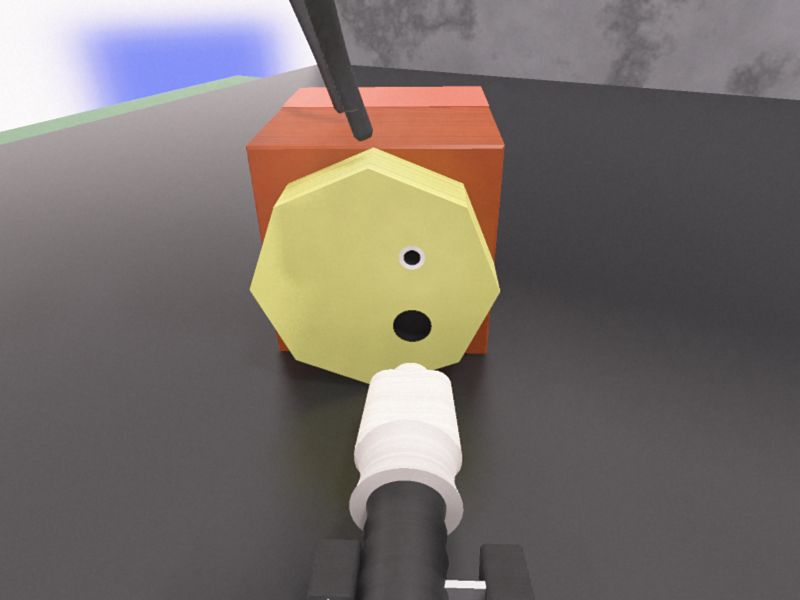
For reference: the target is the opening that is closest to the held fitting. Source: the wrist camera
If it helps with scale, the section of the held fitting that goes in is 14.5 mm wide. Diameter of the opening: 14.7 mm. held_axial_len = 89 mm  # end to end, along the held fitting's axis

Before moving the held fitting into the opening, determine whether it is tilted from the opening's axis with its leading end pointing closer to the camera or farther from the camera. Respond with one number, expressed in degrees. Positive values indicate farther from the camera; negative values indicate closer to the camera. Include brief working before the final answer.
Leading end at (410, 378)
50 mm back along its center line: (406, 493)
If it were straight, that would be at (406, 499)
The difference has a component of 5.7 px closer to the camera
At about 2.44 px/mm, that's 5.7 / 2.44 = 2.3 mm
Its tail end leans asin(2.3 / 50) = 3° that way, so its leading end points farther from the camera
Answer: 3

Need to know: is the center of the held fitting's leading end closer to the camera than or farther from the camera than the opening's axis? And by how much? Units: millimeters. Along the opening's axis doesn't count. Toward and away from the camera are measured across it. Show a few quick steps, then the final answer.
Leading end at (410, 378), opening at (412, 326)
Gap along the axis ≈ 23.0 mm
Pushed straight in, it lands at (412, 339)
Its miss has a component of 13.5 px farther from the camera
Scale that way ≈ 2.14 px/mm
Offset = 13.5 / 2.14 = 6.3 mm
Answer: Farther, 6.3 mm
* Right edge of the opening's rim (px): (431, 326)
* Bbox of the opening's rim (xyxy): [392, 310, 431, 341]
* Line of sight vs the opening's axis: 35°
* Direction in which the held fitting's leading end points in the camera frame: [0.04, -0.49, 0.87]
